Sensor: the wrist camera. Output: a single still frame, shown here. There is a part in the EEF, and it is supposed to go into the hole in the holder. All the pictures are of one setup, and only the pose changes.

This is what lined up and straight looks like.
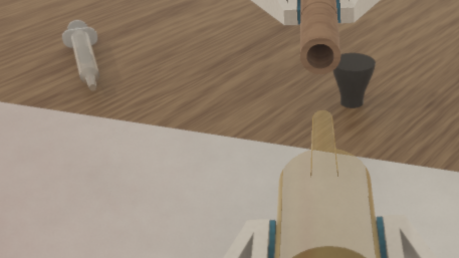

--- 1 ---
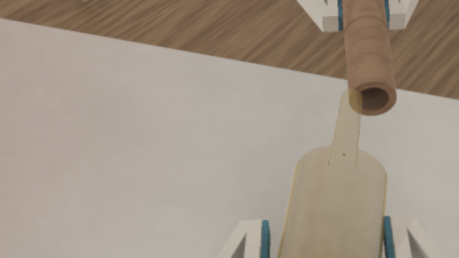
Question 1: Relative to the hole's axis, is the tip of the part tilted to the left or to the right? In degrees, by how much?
Right, 8°
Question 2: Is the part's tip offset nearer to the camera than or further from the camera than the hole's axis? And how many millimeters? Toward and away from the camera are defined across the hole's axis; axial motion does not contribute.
Nearer, 1.7 mm
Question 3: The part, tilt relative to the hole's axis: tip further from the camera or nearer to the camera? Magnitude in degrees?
Further, 4°
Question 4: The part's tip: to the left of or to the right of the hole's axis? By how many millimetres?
Left, 3.8 mm
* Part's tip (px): (351, 96)
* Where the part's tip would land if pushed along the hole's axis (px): (351, 94)

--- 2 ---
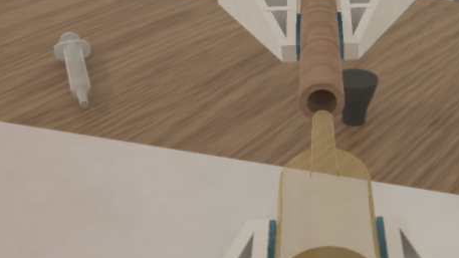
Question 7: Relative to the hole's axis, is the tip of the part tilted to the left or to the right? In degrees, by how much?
0°
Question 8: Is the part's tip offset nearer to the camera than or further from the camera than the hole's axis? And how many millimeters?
Nearer, 0.1 mm
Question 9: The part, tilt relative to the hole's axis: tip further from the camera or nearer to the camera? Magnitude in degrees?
0°
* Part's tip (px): (322, 118)
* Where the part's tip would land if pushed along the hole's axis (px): (321, 102)
